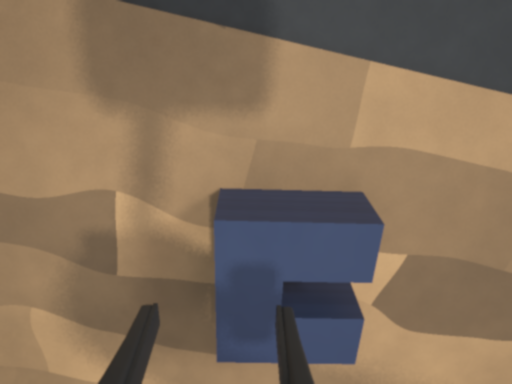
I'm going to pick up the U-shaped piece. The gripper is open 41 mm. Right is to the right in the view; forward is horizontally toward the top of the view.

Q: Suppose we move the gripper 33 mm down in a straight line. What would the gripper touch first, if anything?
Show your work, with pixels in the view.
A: Path of the gripper's tip: (217, 314) to (224, 259)
Height above the table: 55 mm to 22 mm
After 25 mm, a finger hits the U-shaped piece at (275, 262).
Answer: The U-shaped piece
